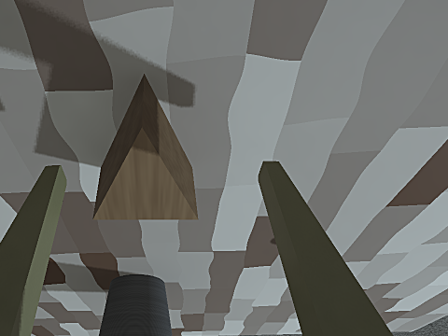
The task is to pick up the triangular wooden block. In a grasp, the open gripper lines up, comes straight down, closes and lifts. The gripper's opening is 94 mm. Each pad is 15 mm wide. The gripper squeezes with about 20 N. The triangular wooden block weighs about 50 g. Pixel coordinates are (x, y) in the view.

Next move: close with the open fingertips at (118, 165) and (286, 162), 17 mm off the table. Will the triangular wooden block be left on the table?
Yes
